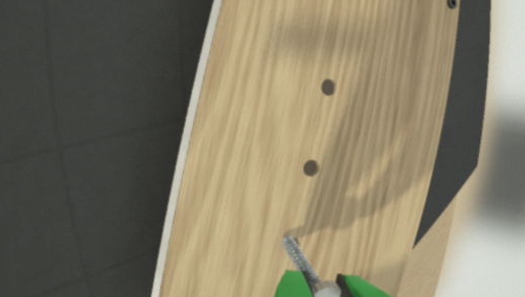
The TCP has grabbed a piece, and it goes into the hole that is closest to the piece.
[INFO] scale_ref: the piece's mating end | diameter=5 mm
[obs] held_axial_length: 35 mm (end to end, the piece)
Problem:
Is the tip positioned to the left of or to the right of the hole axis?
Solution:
Left

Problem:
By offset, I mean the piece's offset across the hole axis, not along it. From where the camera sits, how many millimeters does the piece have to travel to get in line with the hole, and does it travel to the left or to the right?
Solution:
2.8 mm, to the right

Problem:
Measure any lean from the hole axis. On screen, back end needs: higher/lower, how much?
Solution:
Higher, 13.5°

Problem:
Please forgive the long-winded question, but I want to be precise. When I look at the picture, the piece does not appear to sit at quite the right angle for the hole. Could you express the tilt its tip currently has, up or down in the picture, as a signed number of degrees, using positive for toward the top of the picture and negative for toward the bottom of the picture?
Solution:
+13.5°

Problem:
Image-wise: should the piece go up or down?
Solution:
Down

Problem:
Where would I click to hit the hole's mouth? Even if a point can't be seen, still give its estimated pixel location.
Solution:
[292, 245]

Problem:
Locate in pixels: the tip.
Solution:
[287, 240]

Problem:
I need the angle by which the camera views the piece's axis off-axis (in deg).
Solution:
40.8°

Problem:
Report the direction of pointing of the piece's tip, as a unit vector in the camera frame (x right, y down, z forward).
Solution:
[-0.26, -0.25, 0.93]

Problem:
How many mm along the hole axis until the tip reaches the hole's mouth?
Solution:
2.0 mm

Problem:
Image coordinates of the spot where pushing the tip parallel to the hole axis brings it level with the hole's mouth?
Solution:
[285, 238]

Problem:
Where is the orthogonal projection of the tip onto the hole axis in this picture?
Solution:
[294, 247]

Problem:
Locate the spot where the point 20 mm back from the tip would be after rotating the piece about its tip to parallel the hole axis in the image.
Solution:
[307, 261]
